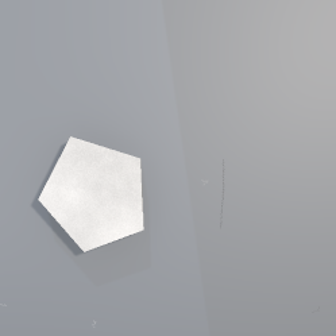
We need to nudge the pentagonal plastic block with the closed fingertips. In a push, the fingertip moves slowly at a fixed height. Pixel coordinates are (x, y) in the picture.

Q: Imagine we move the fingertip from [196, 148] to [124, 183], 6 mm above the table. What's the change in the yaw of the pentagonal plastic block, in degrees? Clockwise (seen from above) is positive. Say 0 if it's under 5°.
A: 0
